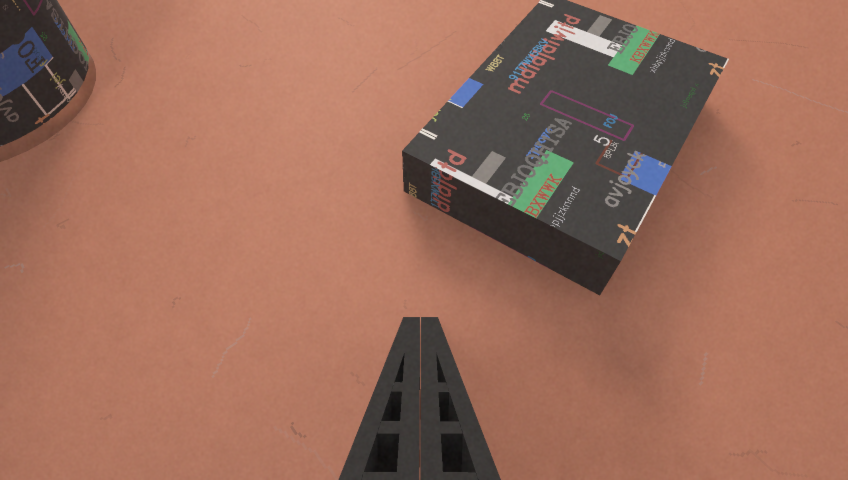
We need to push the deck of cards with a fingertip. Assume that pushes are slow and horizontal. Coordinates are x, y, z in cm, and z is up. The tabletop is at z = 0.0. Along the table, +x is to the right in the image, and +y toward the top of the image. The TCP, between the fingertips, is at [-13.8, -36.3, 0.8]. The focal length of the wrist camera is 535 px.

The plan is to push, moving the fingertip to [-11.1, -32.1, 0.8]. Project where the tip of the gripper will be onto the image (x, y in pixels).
[521, 188]

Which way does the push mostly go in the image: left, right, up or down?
up

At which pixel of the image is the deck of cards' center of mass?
[569, 123]

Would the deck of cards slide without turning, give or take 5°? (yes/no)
yes
